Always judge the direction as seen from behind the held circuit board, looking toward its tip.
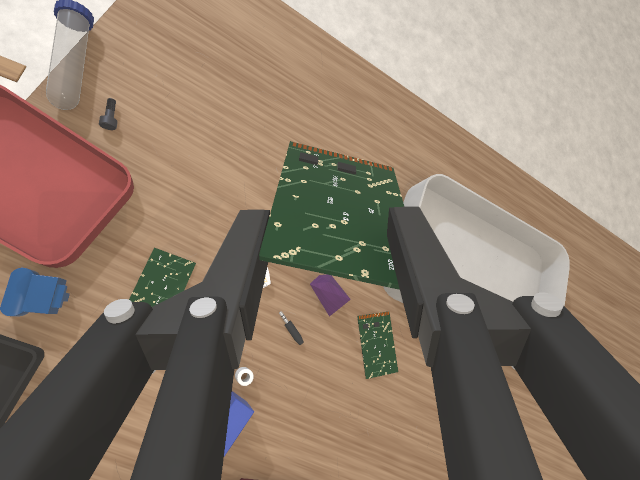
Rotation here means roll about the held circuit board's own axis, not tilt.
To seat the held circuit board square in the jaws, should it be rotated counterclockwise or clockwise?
counterclockwise
